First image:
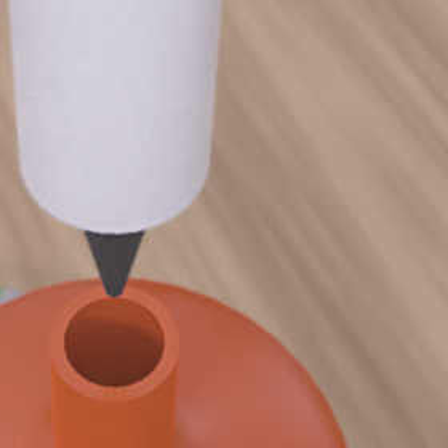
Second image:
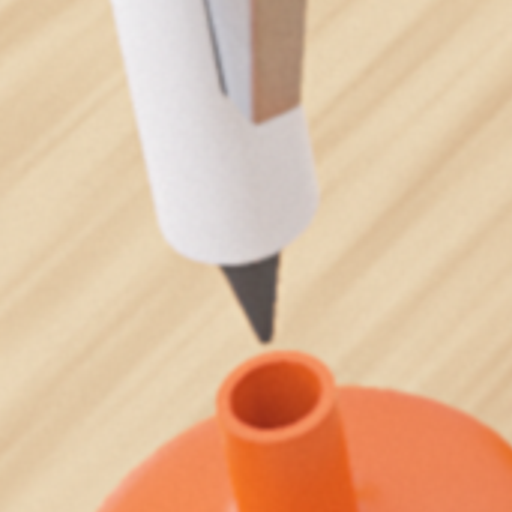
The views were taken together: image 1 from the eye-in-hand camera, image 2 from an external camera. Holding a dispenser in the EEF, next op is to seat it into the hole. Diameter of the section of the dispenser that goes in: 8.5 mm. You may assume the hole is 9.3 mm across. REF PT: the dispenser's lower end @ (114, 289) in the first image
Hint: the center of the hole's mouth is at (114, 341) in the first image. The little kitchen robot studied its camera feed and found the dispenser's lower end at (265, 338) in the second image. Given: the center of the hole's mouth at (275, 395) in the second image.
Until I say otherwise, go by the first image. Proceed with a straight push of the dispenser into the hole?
Yes. It's lined up and straight, so push it straight in.
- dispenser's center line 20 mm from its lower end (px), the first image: (114, 139)
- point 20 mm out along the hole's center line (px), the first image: (114, 204)
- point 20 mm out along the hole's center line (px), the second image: (247, 252)
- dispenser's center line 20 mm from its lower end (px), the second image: (236, 192)
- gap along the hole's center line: 8 mm
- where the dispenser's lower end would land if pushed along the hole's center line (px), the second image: (276, 394)
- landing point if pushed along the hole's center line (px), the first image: (114, 339)
